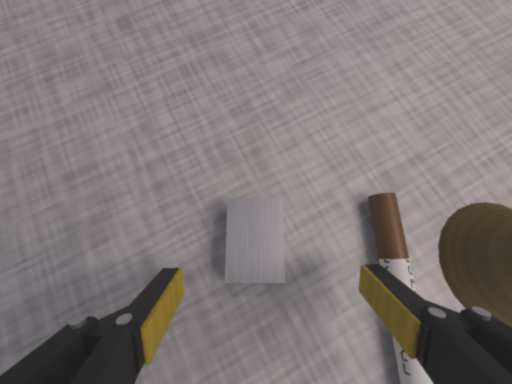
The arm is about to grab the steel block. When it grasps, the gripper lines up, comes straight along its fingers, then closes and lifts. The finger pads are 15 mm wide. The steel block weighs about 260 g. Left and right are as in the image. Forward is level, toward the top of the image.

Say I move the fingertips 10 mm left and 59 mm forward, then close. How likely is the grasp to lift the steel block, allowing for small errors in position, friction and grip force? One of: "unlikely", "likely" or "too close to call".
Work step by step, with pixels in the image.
Open fingertips: (175, 171) and (330, 169)
Their height above the table: 29 mm
Way in: clear.
Between the pads: nothing. They close 9 mm to the side of it.
Answer: unlikely

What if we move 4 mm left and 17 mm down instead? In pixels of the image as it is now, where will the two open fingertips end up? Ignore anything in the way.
(186, 276) and (339, 273)
